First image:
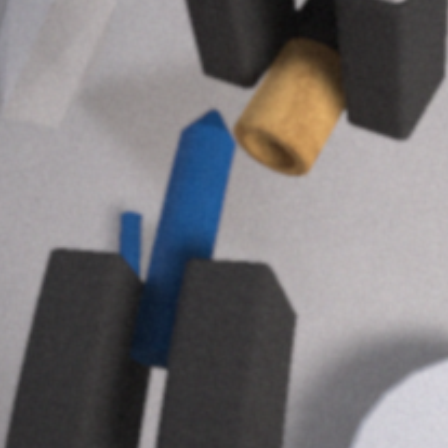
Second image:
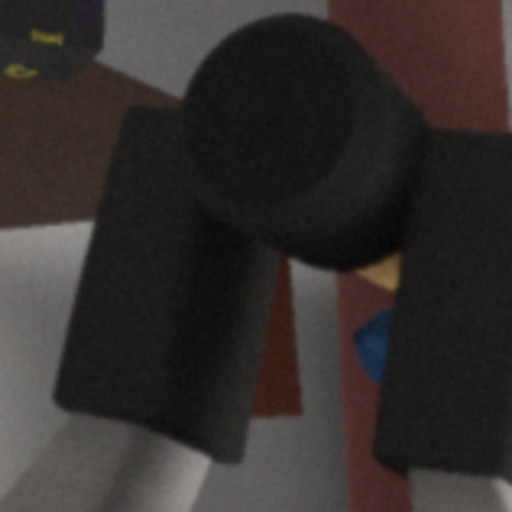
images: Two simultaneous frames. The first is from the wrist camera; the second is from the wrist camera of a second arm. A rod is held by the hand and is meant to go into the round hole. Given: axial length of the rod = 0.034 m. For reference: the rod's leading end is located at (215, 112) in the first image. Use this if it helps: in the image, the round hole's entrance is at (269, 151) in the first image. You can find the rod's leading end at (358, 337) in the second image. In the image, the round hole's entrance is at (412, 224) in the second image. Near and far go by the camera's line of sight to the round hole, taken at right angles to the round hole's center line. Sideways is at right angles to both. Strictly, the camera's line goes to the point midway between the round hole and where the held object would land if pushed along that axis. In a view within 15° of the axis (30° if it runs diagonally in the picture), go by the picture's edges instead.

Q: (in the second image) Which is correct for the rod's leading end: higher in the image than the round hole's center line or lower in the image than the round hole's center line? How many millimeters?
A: 11.5 mm lower

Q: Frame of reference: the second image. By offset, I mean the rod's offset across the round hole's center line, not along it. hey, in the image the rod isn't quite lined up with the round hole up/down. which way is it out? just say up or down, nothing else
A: down

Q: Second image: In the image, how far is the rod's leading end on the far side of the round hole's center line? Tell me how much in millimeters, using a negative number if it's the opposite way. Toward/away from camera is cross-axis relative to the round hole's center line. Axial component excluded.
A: 0.4

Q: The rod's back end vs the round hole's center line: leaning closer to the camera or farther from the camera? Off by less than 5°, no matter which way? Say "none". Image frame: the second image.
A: closer

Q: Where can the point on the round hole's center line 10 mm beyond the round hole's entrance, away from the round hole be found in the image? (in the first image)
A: (235, 210)

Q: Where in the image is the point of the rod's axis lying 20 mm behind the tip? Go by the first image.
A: (183, 249)

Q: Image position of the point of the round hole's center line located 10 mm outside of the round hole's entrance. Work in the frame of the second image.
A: (443, 247)

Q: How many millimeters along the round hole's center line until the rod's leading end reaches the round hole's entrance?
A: 2.3 mm

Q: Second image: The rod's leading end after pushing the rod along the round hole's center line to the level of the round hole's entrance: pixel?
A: (349, 333)

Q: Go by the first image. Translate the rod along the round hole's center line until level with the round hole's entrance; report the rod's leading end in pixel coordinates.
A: (223, 98)
